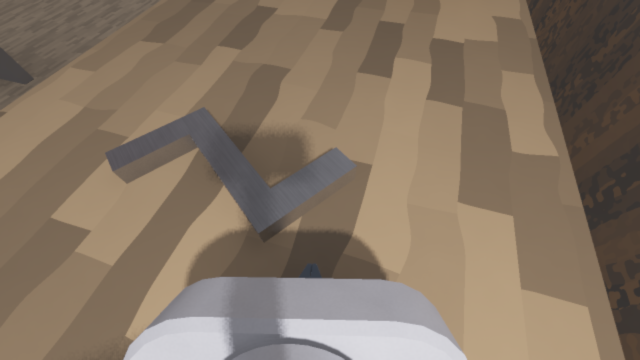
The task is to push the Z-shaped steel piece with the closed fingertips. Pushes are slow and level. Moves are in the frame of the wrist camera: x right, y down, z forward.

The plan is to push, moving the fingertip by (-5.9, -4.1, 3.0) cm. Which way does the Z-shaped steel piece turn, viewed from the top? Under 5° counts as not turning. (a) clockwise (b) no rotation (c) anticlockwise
a
